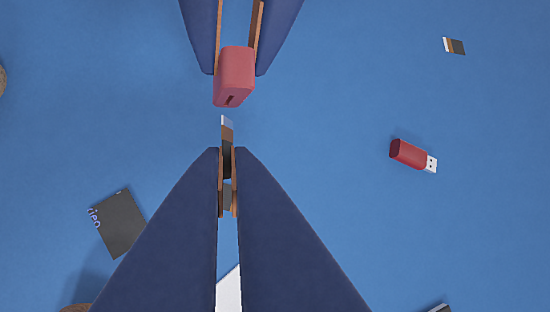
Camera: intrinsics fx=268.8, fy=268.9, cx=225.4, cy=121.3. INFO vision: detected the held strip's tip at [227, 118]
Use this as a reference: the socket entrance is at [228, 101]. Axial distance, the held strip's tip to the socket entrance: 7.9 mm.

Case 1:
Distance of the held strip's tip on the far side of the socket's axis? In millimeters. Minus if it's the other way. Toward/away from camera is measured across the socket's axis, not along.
0
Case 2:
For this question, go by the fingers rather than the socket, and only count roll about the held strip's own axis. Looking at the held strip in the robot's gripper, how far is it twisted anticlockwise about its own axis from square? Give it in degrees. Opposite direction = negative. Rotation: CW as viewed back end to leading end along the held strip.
15
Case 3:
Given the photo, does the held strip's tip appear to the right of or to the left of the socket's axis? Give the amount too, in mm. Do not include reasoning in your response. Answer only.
0 mm
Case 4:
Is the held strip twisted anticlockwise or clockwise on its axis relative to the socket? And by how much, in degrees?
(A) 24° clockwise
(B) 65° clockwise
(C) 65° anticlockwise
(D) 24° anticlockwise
D
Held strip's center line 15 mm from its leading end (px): [227, 153]
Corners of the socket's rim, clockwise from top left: [229, 95], [234, 95], [227, 105], [223, 105]
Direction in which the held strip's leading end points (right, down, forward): [-0.01, -0.99, 0.17]
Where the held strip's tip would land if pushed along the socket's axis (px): [227, 101]
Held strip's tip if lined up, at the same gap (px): [228, 118]
